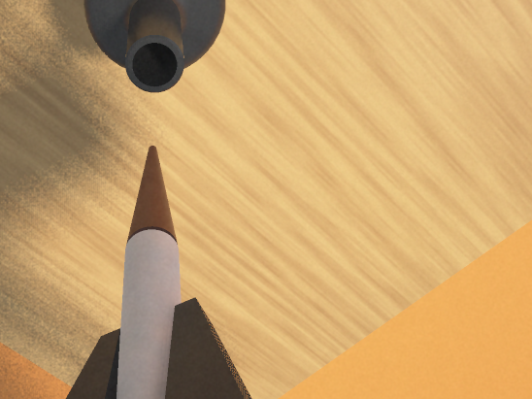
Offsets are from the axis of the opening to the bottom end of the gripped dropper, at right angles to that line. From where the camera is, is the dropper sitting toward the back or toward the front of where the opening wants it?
back
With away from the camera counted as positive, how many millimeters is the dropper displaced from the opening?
1.0 mm
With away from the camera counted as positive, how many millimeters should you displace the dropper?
-1.0 mm
